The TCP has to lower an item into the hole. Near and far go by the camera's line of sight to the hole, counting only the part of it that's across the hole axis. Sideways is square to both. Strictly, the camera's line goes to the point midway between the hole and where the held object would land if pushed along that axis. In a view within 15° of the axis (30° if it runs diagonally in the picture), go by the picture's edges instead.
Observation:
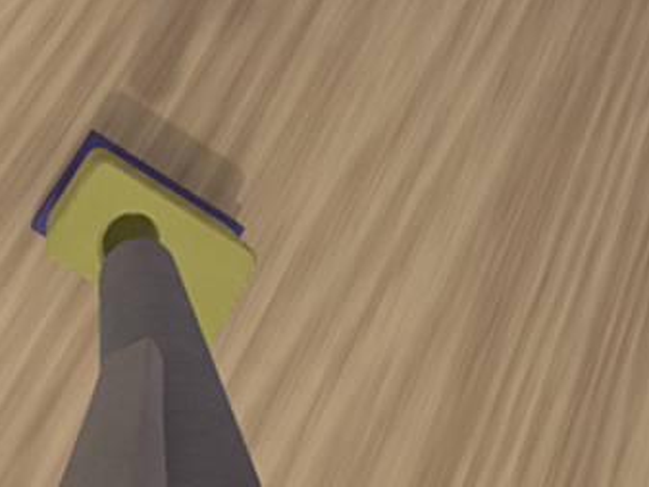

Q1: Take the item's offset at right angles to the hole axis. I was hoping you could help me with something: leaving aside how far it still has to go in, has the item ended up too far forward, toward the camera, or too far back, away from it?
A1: forward
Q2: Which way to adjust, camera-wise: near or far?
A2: Far.
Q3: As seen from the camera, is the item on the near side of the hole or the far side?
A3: near
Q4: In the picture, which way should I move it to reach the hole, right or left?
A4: right
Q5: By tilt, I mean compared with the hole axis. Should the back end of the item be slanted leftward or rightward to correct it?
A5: It should be slanted rightward.
